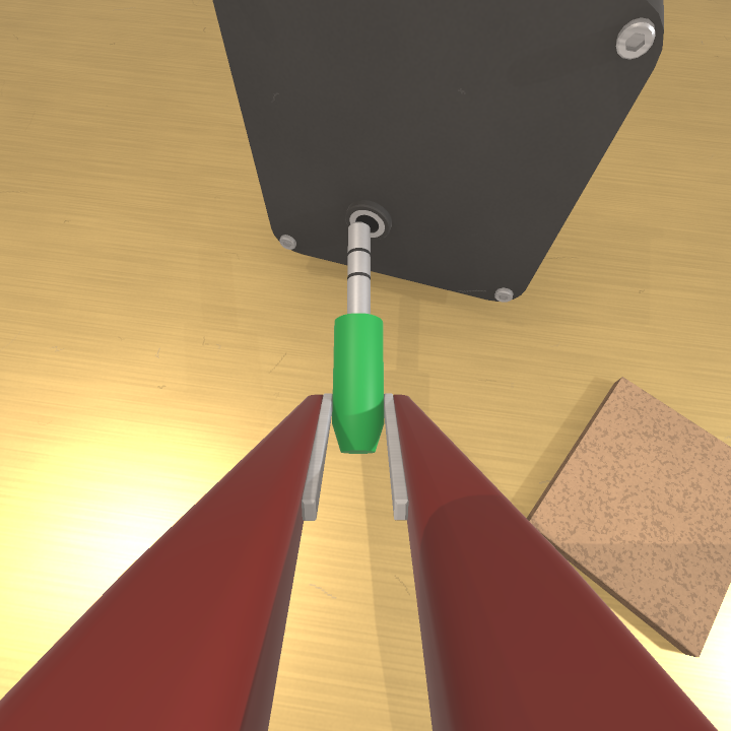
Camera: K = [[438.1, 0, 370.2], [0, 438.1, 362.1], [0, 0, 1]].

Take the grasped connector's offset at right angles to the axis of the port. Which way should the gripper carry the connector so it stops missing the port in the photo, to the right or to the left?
It should carry it to the right.

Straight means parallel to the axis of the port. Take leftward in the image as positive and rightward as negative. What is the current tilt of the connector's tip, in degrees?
18°

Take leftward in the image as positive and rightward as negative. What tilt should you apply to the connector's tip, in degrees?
-18°

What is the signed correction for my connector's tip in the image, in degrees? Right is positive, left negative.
18°

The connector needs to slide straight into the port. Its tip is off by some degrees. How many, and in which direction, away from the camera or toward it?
4 degrees, toward the camera.

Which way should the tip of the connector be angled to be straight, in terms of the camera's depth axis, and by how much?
Away from the camera, 4°
